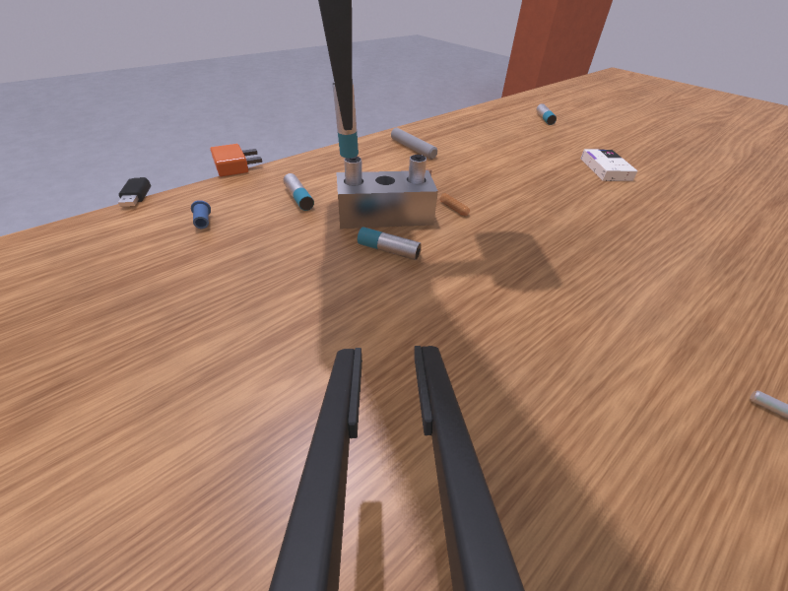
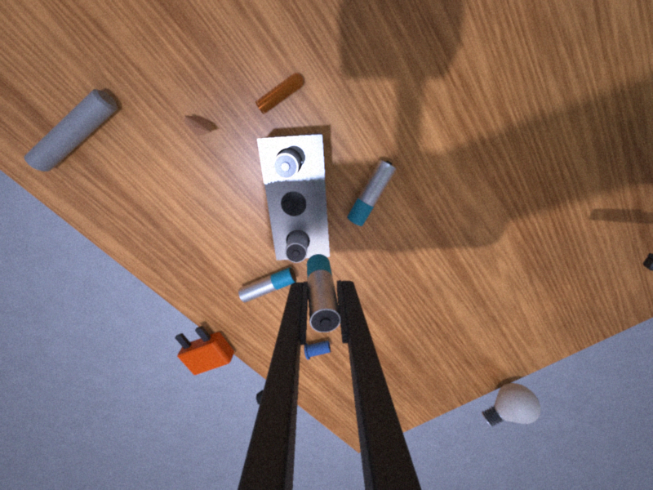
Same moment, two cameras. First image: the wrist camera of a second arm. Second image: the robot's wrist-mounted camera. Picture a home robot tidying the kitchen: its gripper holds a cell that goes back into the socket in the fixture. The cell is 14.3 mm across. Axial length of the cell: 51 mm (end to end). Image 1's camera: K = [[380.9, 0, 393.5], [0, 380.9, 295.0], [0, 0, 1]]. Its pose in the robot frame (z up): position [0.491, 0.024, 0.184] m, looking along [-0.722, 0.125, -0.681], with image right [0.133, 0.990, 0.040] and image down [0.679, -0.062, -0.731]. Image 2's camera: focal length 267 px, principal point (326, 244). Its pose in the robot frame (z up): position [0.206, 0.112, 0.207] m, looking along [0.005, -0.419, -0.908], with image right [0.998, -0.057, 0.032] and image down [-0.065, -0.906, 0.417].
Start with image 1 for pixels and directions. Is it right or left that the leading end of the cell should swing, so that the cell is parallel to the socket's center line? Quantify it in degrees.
3° left
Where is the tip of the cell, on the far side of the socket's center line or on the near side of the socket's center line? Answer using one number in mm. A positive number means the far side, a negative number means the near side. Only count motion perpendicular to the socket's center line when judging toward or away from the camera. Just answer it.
-17
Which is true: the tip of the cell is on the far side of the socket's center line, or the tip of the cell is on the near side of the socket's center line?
Near side
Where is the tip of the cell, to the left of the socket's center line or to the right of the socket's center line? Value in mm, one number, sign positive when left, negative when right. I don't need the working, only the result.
29
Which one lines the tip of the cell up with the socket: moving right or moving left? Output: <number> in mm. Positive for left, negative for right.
-29
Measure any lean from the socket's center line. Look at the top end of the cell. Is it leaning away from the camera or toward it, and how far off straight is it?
Toward the camera, 4 degrees
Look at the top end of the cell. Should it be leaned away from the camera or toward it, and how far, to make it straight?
Away from the camera, 4 degrees
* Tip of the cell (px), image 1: (349, 154)
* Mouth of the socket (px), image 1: (385, 180)
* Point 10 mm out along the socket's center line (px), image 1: (385, 169)
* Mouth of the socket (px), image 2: (293, 204)
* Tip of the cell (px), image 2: (318, 263)
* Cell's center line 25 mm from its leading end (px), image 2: (321, 288)
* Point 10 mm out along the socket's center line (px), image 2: (292, 208)
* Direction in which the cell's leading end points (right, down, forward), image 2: [-0.09, -0.46, 0.88]
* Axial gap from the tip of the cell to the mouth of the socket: 29 mm
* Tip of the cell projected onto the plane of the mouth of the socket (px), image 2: (318, 243)
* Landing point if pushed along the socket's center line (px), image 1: (350, 189)
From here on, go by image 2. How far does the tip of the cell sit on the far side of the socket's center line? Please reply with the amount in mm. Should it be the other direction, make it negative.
27
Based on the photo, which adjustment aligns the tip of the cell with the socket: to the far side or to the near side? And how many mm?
27 mm to the near side
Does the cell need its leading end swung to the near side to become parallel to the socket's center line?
No
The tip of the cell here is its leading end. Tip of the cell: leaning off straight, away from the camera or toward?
Toward
